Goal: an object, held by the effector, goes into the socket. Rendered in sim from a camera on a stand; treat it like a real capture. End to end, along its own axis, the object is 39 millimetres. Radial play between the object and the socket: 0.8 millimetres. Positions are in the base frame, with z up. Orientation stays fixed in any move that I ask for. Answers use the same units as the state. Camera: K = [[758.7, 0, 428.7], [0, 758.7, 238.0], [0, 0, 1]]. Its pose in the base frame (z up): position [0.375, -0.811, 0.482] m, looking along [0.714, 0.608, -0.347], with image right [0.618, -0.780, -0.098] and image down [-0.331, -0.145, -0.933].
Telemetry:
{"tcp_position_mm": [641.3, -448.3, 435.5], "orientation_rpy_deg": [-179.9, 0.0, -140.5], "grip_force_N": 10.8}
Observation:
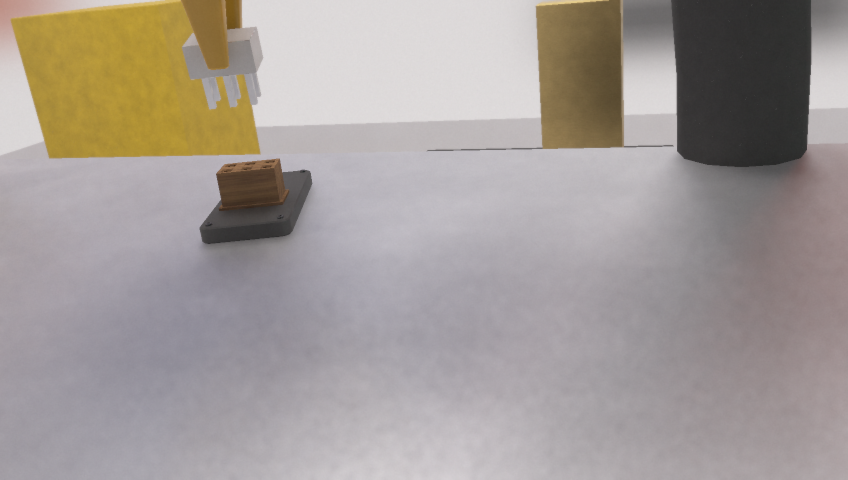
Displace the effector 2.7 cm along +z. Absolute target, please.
[641.3, -448.3, 462.5]
